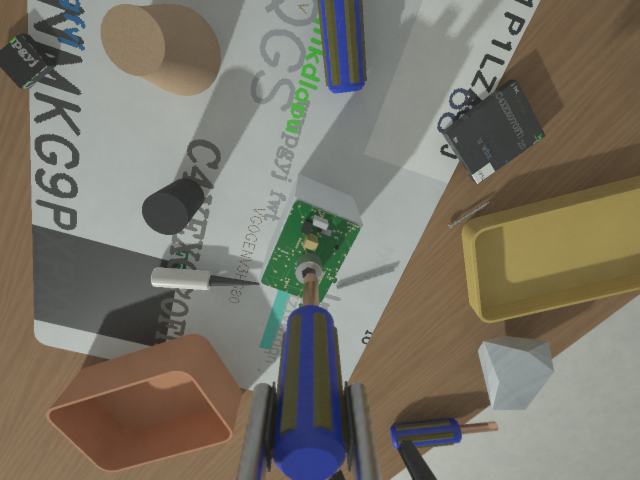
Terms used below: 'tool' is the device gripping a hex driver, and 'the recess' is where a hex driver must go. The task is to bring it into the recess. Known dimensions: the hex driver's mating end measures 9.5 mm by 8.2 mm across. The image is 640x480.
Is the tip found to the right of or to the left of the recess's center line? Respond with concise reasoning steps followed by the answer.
Tip at (310, 278), recess at (308, 273)
Gap along the axis ≈ 1.9 mm
Pushed straight in, it lands at (310, 277)
Its miss has a component of 2.0 px to the right
Scale that way ≈ 1.54 px/mm
Offset = 2.0 / 1.54 = 1.3 mm
Answer: Right
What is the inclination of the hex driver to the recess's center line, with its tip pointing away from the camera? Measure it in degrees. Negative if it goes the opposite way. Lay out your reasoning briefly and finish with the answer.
Tip at (310, 278)
50 mm back along its center line: (310, 330)
If it were straight, that would be at (310, 330)
The difference has a component of 0.6 px further from the camera
At about 1.56 px/mm, that's 0.6 / 1.56 = 0.4 mm
Its tail end leans asin(0.4 / 50) = 0° that way
Answer: 0
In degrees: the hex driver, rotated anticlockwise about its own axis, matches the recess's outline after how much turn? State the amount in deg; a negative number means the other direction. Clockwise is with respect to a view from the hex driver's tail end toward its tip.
-23
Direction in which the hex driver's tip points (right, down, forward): [-0.02, -0.43, 0.90]
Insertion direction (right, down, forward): [-0.02, -0.42, 0.91]
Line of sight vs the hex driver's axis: 32°
